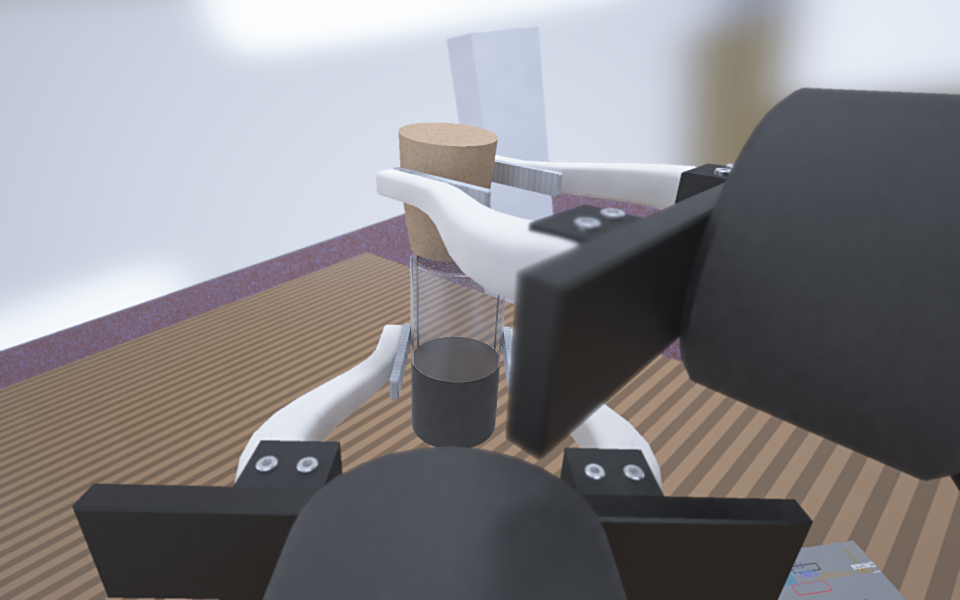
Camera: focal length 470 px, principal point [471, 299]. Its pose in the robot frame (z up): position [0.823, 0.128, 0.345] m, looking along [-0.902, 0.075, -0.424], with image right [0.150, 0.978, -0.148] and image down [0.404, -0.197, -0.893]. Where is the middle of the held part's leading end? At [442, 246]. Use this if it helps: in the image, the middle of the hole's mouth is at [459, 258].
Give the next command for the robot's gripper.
Tilt the held part's rear end 8 degrees away from the camera, pivoting on its leading end. Shift the held part 5.6 mm right and 4.3 mm toward the camera. Then guide it straight in.
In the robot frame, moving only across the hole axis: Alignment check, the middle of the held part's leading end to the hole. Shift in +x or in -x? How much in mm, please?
4.9 mm +x
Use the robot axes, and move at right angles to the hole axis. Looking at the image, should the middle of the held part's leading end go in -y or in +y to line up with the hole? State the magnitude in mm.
4.9 mm +y
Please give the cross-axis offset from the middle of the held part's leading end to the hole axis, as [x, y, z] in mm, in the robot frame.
[4.9, 4.9, -1.0]
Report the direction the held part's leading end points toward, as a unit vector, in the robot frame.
[-0.14, -0.20, -0.97]
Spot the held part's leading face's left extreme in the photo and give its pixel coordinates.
[410, 244]
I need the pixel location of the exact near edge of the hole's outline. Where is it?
[459, 273]
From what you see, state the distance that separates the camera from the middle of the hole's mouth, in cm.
15.5 cm
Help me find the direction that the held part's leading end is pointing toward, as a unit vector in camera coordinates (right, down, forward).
[-0.08, 0.85, 0.52]
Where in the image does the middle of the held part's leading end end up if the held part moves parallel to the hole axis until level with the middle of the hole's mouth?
[442, 253]
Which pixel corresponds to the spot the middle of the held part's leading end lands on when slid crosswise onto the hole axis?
[459, 251]
